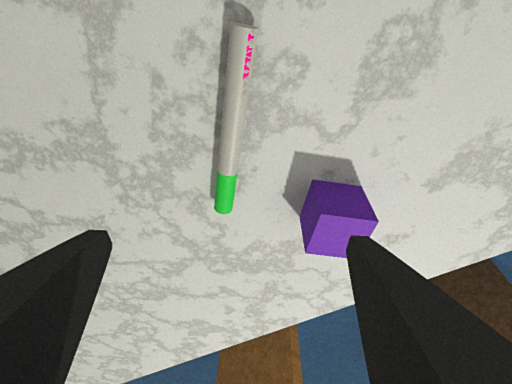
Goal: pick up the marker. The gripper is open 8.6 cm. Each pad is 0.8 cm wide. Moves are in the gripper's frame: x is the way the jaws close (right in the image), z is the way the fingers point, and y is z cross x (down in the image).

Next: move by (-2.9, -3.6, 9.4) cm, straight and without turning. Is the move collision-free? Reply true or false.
true

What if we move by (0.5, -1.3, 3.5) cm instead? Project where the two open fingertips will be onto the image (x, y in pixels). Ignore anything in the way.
(146, 157) and (344, 162)

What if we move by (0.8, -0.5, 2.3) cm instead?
(148, 188) and (355, 193)

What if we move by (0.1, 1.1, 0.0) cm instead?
(122, 257) and (345, 262)

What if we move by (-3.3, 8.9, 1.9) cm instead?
(115, 313) and (255, 317)
